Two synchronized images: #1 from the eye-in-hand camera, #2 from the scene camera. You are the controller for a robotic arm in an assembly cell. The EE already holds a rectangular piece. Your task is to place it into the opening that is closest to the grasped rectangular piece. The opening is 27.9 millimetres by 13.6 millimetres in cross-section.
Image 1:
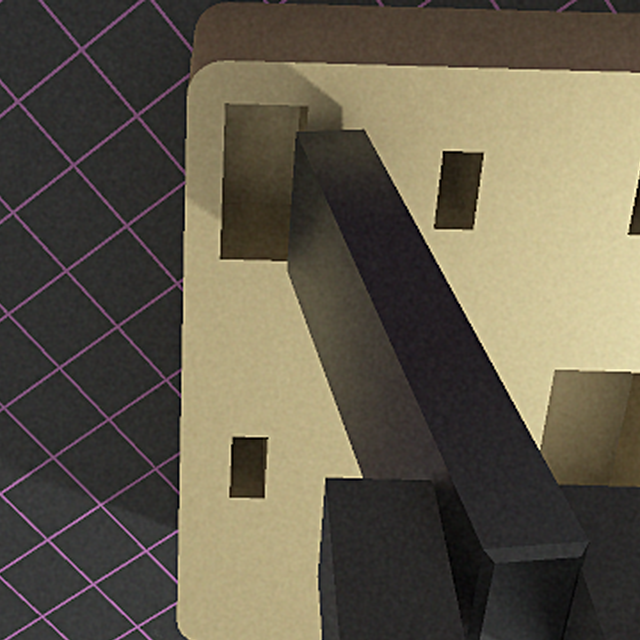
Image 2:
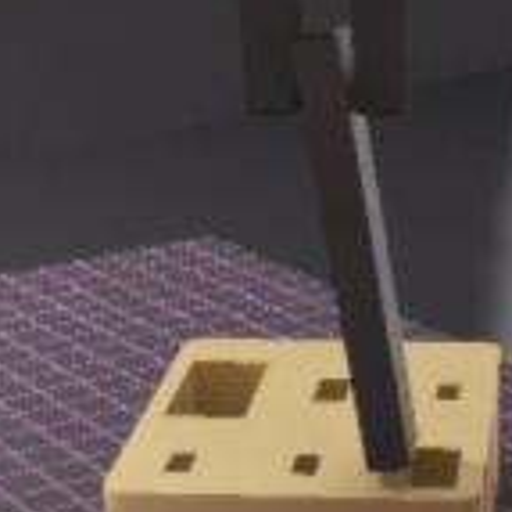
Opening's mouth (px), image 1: [262, 185]
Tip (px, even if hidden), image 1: [323, 198]
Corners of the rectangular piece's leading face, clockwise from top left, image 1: [300, 135], [355, 132], [344, 258], [292, 261]
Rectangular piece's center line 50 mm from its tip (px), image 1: [396, 363]
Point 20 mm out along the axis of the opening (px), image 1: [263, 232]
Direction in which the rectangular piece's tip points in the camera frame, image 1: [-0.12, -0.59, 0.80]
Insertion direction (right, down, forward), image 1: [0.04, -0.52, 0.85]
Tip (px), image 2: [393, 457]
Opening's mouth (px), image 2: [432, 467]
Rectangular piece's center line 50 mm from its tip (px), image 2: [359, 262]
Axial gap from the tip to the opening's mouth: 1.9 mm
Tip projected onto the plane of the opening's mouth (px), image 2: [393, 464]
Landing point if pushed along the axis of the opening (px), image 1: [322, 194]
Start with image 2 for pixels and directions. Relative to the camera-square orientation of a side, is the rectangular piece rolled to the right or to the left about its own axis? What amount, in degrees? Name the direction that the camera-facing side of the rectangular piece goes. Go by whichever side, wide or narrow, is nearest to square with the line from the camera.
Left, 8 degrees
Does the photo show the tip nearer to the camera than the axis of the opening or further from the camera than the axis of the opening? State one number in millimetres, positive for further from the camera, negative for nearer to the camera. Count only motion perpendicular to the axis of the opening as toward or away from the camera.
2.2
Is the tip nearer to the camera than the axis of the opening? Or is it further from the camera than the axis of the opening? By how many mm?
Further, 2.2 mm
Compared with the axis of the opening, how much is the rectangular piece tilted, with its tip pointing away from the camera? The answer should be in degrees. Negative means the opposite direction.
-6
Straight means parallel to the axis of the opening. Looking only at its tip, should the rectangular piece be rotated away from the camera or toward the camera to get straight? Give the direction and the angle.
Away from the camera, 6°
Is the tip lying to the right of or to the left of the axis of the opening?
Left
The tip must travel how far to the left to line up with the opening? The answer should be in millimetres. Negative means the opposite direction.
-10.1
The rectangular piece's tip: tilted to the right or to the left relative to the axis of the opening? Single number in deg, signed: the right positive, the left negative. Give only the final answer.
9
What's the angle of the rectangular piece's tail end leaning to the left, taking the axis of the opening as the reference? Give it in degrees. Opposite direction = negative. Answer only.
9
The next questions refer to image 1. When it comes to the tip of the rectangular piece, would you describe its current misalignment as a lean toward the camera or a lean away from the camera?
Toward
